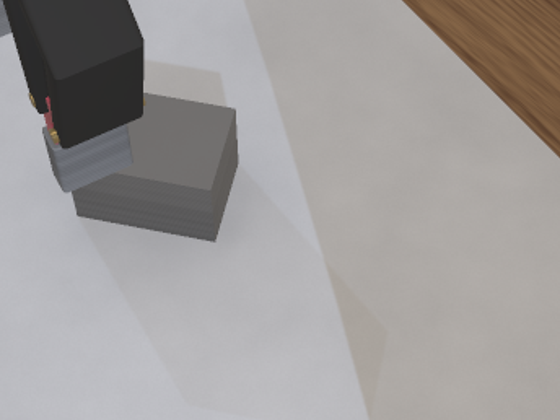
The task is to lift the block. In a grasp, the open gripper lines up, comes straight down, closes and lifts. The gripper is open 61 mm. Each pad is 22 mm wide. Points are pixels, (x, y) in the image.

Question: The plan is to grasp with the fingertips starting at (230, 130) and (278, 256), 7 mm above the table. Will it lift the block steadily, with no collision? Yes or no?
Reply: No
